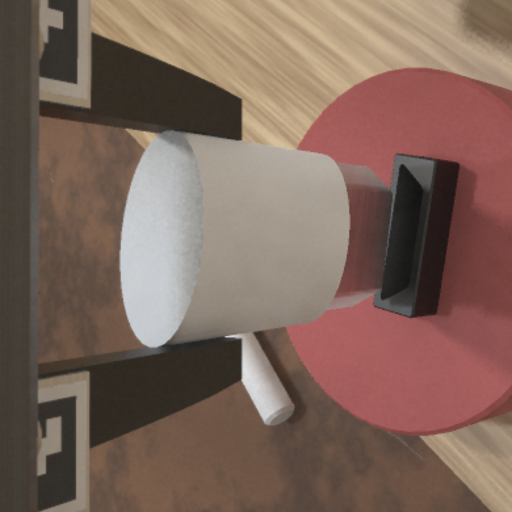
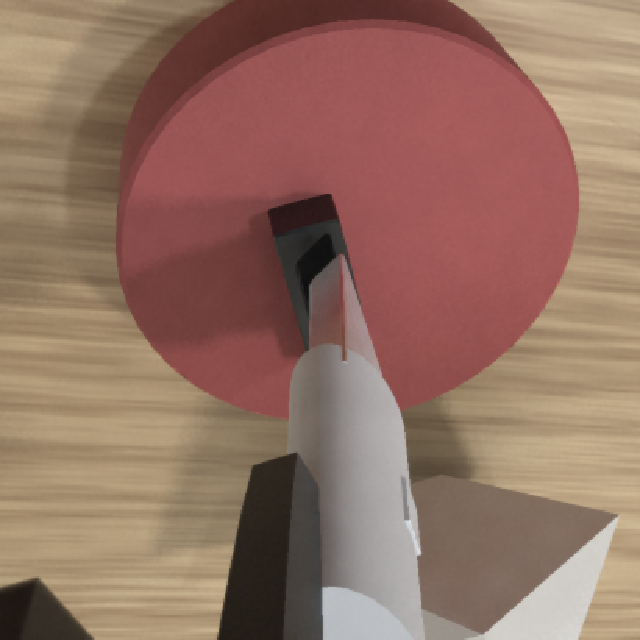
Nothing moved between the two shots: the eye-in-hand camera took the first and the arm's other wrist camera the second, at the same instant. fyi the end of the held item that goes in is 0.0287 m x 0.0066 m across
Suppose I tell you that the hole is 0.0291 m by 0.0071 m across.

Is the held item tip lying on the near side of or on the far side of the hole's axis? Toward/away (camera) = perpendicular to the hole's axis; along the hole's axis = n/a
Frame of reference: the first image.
Far side
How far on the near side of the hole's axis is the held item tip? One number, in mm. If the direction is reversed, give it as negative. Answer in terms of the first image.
-2.3
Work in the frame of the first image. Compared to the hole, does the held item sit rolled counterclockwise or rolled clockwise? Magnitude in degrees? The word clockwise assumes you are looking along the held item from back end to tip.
3° counterclockwise
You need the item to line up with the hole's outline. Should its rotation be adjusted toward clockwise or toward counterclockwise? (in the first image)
It should be adjusted toward clockwise.
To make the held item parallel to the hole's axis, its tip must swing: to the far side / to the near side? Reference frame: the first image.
Near side
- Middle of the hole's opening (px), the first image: (402, 235)
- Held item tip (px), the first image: (374, 238)
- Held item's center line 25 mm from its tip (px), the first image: (301, 238)
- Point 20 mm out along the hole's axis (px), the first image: (337, 234)
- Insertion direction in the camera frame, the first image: [0.58, 0.01, 0.81]
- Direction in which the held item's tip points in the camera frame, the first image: [0.44, 0.01, 0.90]
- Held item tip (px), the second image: (345, 323)
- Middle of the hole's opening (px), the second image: (327, 308)
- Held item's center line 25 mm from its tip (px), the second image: (349, 441)
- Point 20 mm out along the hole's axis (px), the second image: (348, 387)
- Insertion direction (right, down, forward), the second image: [-0.17, -0.46, 0.87]
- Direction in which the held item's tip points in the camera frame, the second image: [-0.02, -0.52, 0.86]
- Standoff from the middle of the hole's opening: 6.5 mm
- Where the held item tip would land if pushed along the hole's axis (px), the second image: (339, 299)
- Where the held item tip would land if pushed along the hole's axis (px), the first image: (394, 238)
